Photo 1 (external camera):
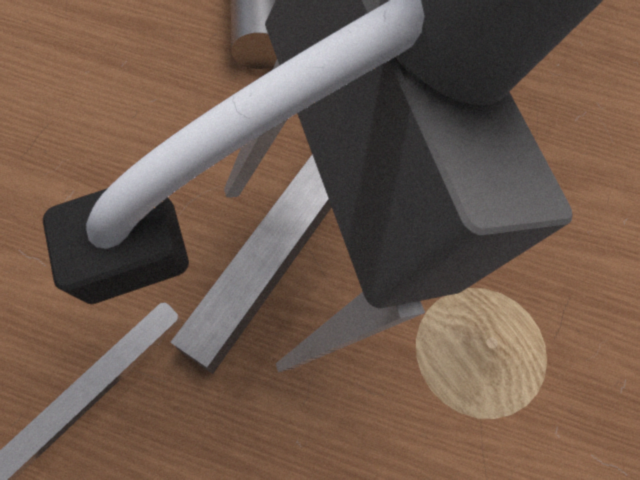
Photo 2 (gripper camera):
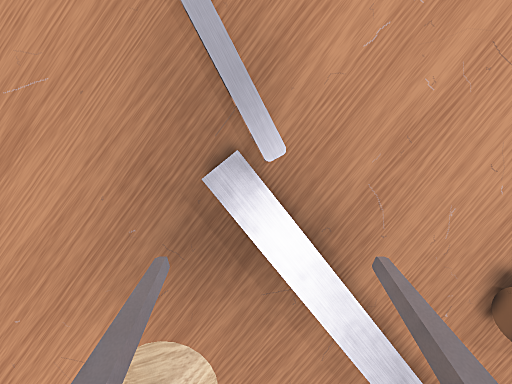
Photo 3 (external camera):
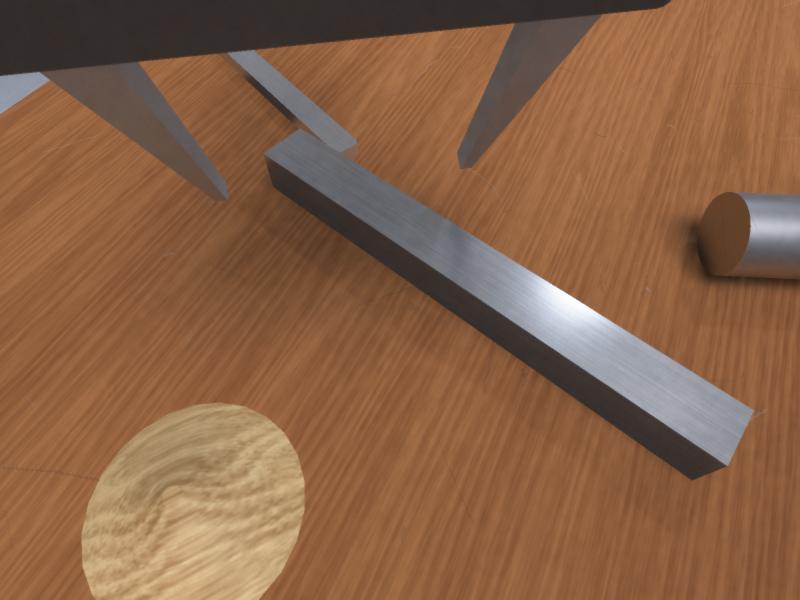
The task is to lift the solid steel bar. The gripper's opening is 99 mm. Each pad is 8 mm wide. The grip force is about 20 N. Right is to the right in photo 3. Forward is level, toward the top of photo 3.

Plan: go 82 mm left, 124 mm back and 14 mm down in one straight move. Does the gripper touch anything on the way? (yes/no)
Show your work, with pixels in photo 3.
Path of the gripper's tip: (345, 176) to (65, 492)
Height above the table: 38 mm to 23 mm
Nothing is in the way.
Answer: no
